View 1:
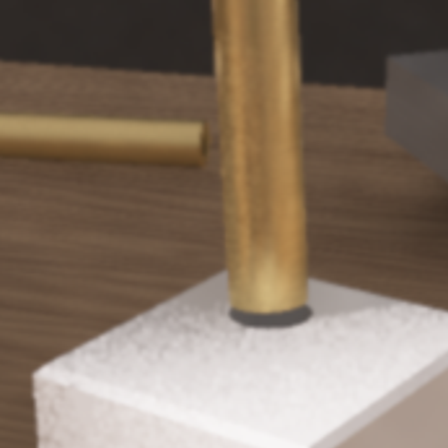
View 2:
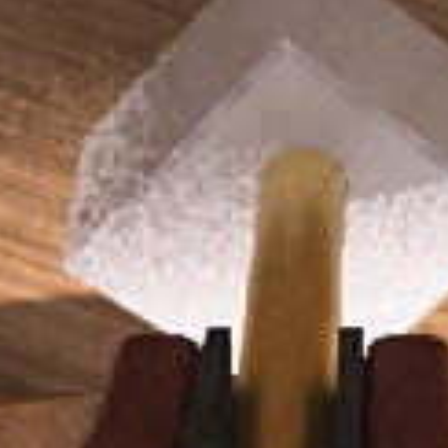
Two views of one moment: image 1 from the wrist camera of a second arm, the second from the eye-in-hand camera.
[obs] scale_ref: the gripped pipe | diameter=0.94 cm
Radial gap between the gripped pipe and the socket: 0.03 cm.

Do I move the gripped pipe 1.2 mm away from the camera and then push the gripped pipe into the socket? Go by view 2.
Not yet. Tilt the gripped pipe's tail end 2 deg right and 6 deg away from the camera, pivoting on its tip. Then make that move, and push it straight in.
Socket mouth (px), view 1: (270, 313)
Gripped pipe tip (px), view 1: (268, 300)
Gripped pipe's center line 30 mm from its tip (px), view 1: (256, 43)
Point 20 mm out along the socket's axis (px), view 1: (270, 149)
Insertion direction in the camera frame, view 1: [0.04, 0.89, 0.45]
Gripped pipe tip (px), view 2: (303, 184)
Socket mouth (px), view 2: (304, 187)
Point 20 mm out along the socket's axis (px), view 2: (303, 303)
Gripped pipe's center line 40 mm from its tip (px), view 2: (286, 406)
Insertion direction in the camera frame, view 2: [-0.03, -0.62, 0.78]
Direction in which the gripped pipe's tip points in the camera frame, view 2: [0.00, -0.54, 0.84]
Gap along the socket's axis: 1.1 mm
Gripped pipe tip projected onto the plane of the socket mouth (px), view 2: (303, 178)
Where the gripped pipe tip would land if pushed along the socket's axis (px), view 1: (268, 309)
